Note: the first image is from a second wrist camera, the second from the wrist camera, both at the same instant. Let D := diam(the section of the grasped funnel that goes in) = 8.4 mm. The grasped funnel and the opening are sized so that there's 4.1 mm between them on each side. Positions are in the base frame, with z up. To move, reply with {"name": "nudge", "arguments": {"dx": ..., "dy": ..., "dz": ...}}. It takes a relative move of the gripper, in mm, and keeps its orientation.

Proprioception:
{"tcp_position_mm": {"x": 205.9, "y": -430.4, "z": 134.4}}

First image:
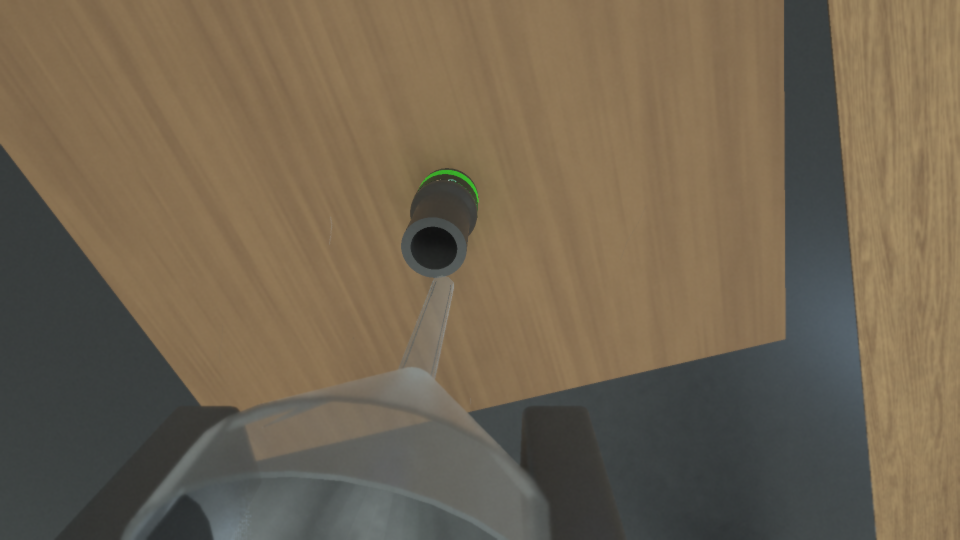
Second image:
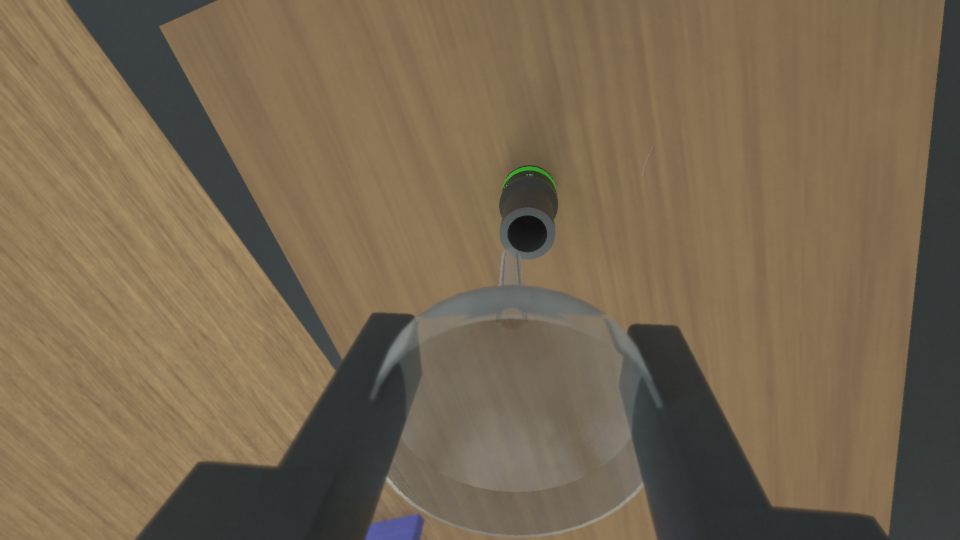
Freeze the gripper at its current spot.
{"name": "nudge", "arguments": {"dx": 0.0, "dy": 0.0, "dz": 0.0}}
